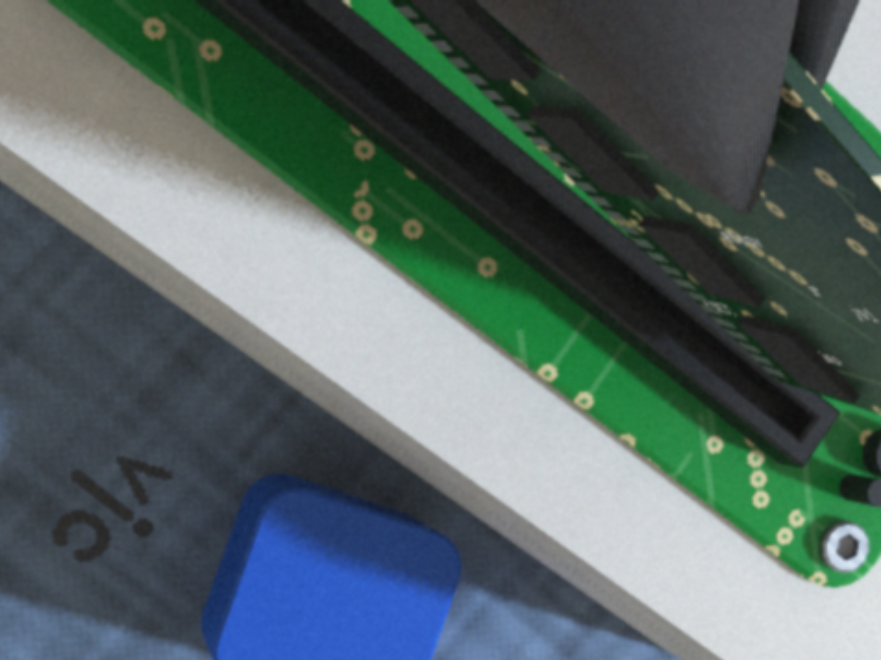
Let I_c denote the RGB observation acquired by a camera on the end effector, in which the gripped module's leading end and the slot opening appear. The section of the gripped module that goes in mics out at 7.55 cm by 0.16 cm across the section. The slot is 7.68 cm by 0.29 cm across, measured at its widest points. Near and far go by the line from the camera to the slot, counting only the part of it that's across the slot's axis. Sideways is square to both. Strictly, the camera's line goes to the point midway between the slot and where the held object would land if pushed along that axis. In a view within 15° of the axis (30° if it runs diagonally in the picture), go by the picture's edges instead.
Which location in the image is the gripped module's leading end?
(522, 120)
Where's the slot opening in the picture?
(533, 205)
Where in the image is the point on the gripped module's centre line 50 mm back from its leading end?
(809, 145)
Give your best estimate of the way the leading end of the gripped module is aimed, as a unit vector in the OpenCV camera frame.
[-0.48, -0.26, 0.84]
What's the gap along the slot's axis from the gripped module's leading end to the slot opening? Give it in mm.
15 mm
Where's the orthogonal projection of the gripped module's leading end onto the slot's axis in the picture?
(574, 193)
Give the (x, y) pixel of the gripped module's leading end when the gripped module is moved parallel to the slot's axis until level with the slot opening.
(485, 138)
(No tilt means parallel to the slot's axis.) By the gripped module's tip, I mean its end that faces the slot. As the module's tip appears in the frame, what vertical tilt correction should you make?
Tip tilted down
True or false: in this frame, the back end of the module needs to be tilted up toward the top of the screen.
True
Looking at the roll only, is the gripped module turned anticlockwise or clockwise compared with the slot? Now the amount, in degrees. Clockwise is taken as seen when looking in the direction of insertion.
clockwise, 2.1 degrees
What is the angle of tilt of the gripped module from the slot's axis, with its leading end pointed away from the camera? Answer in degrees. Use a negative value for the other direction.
-3.7
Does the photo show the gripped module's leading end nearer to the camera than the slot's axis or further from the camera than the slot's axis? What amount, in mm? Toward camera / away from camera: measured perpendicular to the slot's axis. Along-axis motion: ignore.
nearer, 2 mm
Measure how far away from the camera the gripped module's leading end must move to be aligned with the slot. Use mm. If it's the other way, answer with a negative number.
+2
